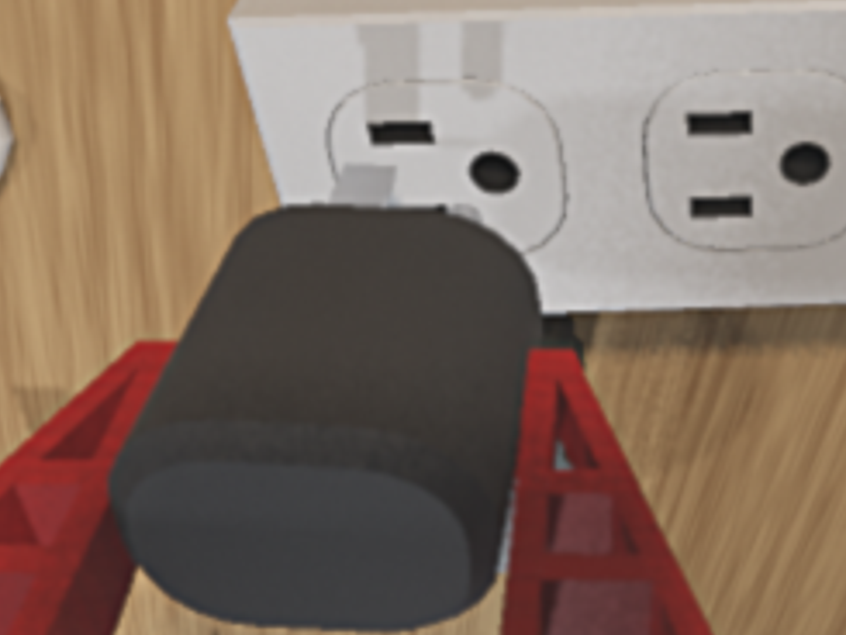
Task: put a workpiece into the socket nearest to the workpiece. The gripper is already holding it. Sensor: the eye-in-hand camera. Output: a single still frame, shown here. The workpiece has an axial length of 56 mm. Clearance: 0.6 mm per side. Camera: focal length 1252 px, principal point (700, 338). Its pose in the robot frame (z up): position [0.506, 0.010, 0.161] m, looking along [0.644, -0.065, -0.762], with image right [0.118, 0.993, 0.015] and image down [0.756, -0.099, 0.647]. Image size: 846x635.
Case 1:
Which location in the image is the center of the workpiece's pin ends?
(417, 214)
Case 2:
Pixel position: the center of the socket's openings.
(449, 174)
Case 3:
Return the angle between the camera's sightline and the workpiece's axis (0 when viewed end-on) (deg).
35.6°
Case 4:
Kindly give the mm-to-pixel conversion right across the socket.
7.9
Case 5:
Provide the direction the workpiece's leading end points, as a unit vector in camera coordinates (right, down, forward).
[0.01, -0.63, 0.78]
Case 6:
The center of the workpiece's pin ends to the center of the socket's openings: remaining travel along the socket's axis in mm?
7.2 mm
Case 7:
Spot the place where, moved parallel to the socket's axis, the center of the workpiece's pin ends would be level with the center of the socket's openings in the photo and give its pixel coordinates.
(426, 182)
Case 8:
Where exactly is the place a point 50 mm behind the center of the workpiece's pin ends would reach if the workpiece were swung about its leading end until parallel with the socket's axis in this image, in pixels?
(335, 512)
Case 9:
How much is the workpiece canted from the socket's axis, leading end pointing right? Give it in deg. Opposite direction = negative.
2.0
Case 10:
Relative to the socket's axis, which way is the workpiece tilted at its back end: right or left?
left
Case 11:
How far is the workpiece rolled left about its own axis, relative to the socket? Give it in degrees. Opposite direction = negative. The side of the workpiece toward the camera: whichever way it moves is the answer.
-5.1
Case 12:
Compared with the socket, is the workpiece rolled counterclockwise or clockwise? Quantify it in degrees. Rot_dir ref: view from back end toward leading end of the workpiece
clockwise, 5.1°
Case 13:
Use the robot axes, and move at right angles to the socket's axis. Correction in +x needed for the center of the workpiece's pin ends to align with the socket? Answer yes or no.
no
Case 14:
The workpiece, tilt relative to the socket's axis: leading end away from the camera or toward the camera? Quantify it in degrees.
away, 0.8°
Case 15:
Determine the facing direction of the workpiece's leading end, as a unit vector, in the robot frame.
[0.03, 0.02, -1.00]
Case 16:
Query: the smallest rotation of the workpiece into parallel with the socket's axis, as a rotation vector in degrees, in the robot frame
[-1, 2, 0]
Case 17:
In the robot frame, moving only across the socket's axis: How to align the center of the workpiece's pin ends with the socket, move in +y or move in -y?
+y
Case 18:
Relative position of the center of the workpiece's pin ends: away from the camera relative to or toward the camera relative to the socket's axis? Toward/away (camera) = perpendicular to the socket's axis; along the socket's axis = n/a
away
